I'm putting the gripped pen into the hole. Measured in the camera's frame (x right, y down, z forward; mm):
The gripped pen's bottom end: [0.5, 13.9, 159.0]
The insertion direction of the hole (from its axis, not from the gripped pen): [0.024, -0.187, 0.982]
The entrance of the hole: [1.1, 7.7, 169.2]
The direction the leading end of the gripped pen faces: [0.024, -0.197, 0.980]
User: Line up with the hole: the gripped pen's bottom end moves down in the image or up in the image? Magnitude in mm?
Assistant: Up, 4.2 mm

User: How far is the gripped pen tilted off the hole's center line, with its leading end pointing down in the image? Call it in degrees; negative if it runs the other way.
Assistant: -1

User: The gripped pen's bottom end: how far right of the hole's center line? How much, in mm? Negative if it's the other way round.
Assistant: -0.4
